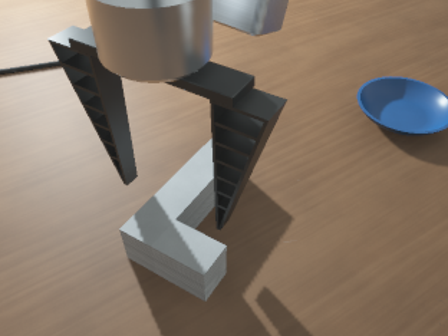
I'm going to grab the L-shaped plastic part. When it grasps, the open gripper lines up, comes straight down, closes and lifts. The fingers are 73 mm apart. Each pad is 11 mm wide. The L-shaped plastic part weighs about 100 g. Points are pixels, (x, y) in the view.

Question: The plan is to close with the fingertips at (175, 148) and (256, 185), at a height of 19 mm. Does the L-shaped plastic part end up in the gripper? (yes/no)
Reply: yes
